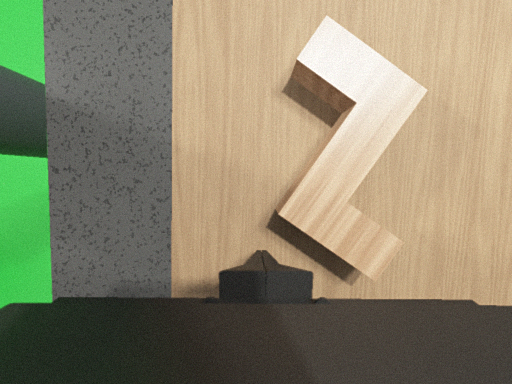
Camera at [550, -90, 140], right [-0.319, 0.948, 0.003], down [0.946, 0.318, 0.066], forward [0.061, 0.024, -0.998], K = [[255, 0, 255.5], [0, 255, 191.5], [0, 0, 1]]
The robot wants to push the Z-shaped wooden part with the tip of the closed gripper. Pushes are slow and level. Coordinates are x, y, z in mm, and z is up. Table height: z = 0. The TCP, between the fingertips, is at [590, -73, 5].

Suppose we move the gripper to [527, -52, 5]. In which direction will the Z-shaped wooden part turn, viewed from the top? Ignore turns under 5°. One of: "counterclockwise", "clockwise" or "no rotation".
no rotation

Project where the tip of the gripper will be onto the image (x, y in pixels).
[338, 157]
